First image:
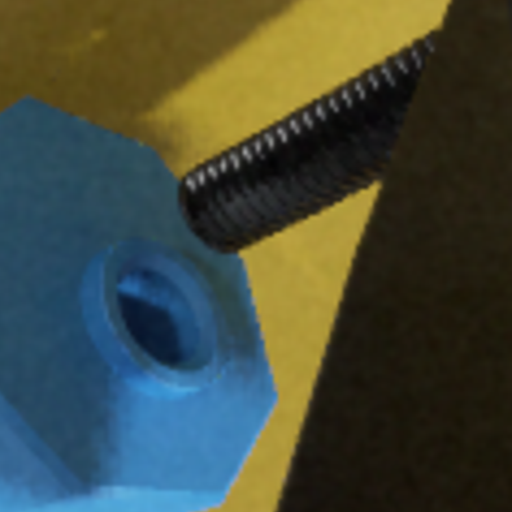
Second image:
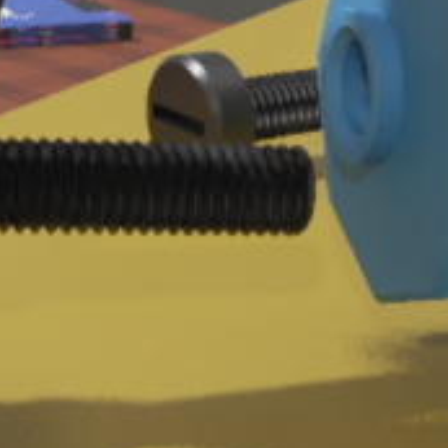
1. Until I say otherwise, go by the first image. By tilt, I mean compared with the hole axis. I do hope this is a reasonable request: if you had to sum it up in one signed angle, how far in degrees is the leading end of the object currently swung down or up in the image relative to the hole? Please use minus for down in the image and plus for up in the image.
+1.7°
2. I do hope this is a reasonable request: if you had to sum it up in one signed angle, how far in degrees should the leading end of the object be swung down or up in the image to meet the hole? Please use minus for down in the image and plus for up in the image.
-1.7°
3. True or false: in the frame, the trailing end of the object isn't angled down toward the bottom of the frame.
False
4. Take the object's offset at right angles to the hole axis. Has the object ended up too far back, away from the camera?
Yes
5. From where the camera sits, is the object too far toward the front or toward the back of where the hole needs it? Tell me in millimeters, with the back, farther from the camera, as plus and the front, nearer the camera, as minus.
+14.0 mm
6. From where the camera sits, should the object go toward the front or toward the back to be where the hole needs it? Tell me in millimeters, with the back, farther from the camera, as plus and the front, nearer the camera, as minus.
-14.0 mm
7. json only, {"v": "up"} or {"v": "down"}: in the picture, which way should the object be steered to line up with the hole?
{"v": "down"}
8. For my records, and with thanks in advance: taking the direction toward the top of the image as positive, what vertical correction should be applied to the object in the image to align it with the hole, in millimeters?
-10.9 mm
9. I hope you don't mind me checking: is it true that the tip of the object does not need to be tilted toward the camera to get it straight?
No
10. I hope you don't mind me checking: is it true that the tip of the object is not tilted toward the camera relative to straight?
Yes
